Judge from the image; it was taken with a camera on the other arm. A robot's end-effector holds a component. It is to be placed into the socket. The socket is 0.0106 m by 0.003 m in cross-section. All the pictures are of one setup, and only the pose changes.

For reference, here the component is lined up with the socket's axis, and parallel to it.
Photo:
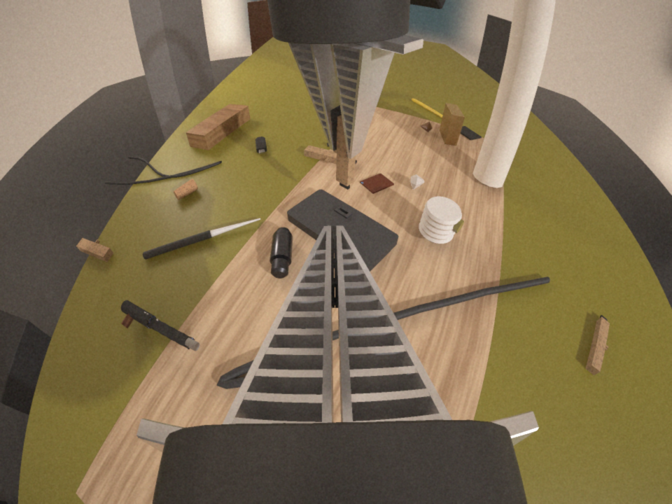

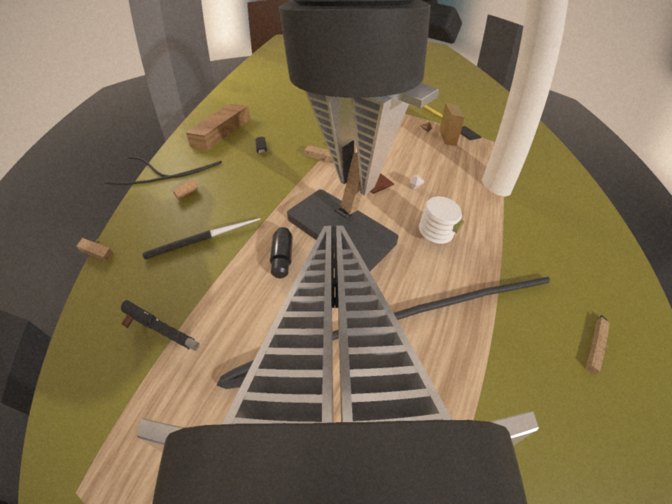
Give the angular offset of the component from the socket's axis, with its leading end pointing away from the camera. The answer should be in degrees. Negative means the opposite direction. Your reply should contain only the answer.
6
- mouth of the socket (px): (343, 211)
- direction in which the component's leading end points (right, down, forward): [-0.15, 0.54, 0.83]
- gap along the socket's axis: 3 mm

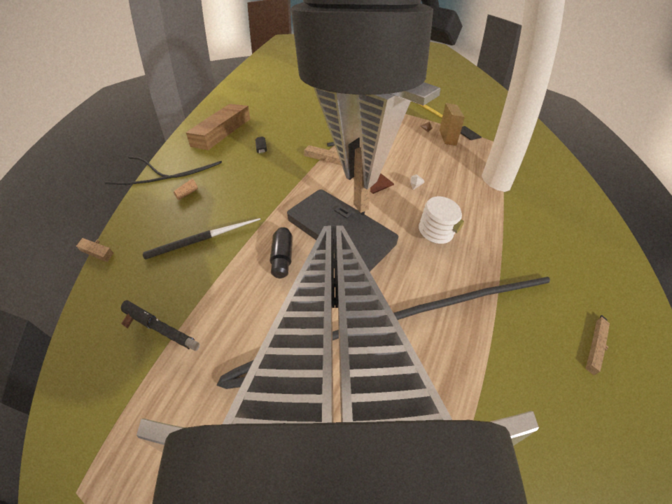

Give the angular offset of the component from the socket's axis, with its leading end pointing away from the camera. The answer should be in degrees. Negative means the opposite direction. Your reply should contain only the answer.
0
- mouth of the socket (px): (343, 211)
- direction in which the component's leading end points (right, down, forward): [0.03, 0.63, 0.77]
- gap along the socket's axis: 0 mm

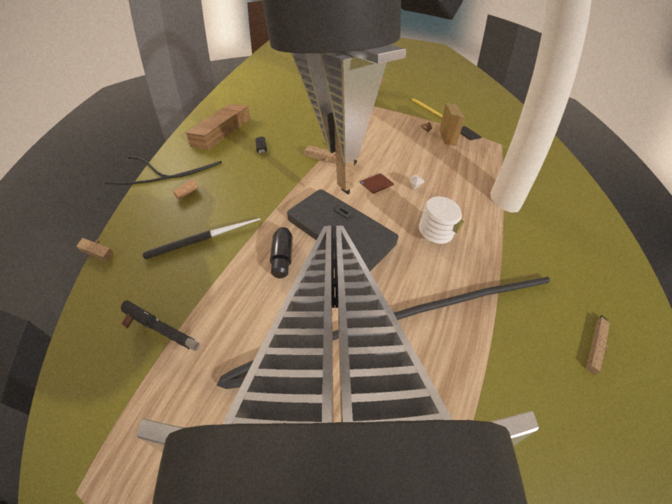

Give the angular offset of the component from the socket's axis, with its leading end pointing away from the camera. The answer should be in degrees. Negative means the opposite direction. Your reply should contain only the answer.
-3
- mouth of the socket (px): (343, 211)
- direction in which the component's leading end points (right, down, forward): [0.04, 0.67, 0.74]
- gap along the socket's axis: 23 mm

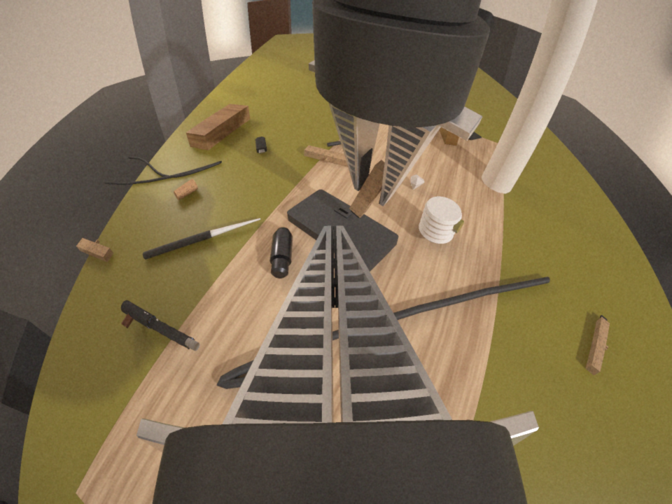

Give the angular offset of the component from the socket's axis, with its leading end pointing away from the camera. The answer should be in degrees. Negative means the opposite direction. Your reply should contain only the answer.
14
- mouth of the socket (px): (343, 211)
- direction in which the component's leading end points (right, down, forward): [-0.26, 0.39, 0.88]
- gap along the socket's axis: 9 mm

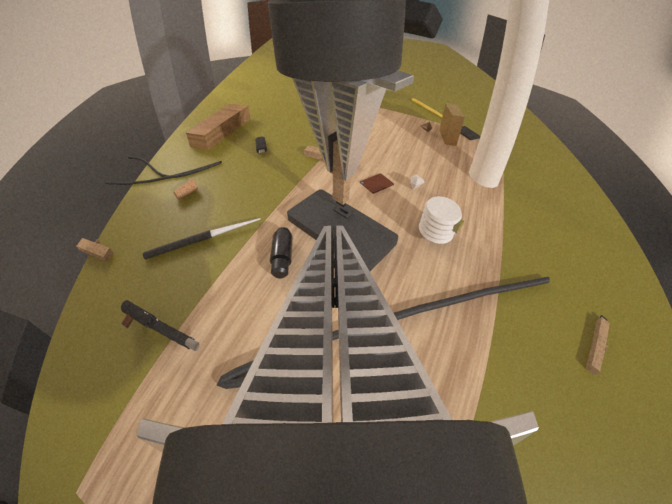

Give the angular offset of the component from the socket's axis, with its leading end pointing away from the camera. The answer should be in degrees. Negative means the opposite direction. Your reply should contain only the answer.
0
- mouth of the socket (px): (343, 211)
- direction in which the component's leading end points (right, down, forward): [-0.02, 0.63, 0.78]
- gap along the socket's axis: 4 mm

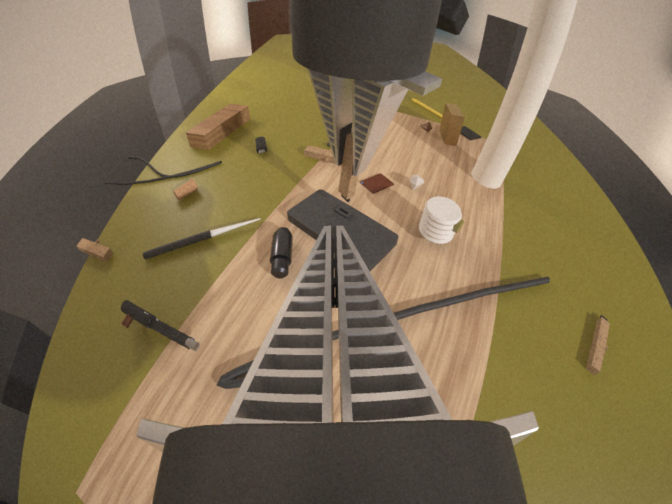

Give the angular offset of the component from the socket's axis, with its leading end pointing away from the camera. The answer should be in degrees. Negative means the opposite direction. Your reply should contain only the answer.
3
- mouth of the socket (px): (343, 211)
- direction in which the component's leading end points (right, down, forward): [-0.10, 0.58, 0.81]
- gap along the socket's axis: 15 mm

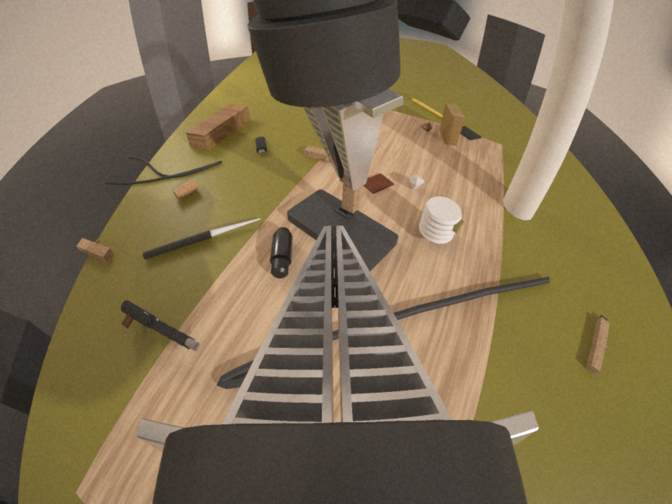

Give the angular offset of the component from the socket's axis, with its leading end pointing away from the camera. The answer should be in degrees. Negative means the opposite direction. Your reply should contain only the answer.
-1
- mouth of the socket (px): (343, 211)
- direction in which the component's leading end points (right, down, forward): [-0.03, 0.65, 0.76]
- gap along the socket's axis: 1 mm
